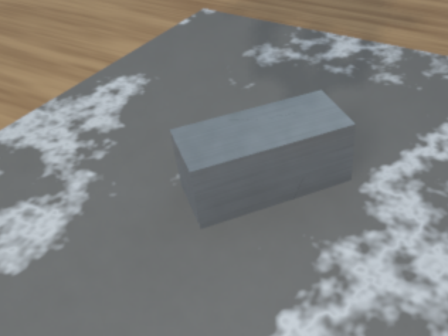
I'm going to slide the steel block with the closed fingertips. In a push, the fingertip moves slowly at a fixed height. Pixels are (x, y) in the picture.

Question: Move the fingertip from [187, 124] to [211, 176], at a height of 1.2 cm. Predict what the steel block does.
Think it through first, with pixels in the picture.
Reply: In the picture, it goes mostly down.
The center of mass is at [264, 156].
The push's line passes left of the center of mass.
Pushing down, left of the center of mass, turns it counterclockwise.
Answer: It slides, and turns counterclockwise by about 35° (seen from above).
